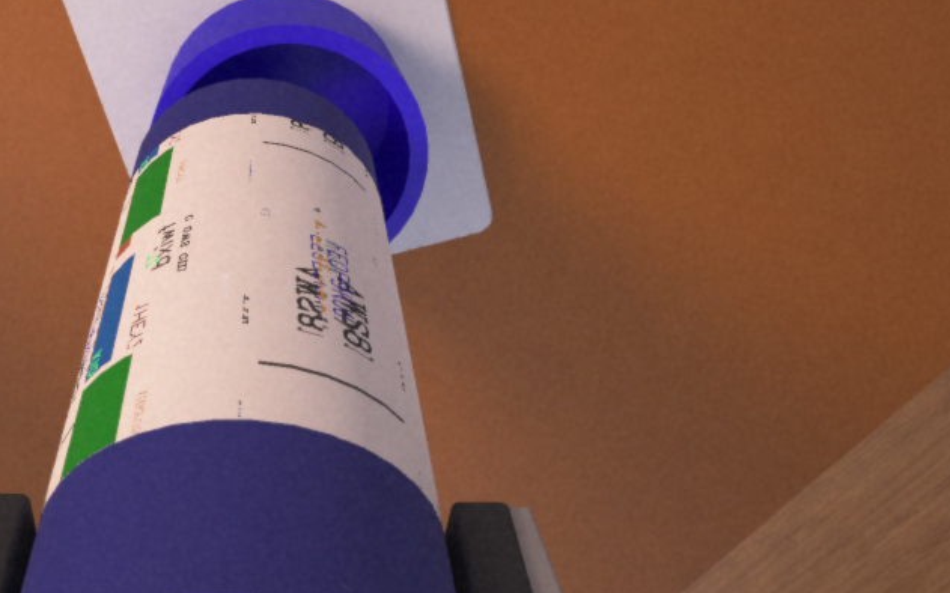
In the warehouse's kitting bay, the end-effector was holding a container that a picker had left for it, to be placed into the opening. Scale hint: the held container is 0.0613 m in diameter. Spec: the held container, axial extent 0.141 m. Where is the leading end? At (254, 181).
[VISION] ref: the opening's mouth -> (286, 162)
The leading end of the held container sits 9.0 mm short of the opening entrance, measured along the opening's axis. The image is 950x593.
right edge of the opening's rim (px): (409, 159)
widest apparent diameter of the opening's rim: 245 px
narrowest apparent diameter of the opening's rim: 224 px
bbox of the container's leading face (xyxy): [143, 83, 365, 268]
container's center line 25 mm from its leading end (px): (252, 241)
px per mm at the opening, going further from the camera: 3.5
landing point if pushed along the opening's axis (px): (254, 168)
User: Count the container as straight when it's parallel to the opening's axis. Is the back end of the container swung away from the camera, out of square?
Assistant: Yes
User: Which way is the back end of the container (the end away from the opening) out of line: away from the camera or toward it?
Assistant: Away from the camera
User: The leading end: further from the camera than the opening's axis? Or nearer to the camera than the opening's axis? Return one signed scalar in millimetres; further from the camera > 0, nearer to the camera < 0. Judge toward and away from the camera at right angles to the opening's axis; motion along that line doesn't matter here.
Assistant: 1.2
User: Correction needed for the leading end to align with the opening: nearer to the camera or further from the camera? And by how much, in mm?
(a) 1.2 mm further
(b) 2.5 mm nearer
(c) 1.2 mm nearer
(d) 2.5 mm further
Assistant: c
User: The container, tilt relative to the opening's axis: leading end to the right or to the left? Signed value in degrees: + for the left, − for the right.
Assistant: -1.1
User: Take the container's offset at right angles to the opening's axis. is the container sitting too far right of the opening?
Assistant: no
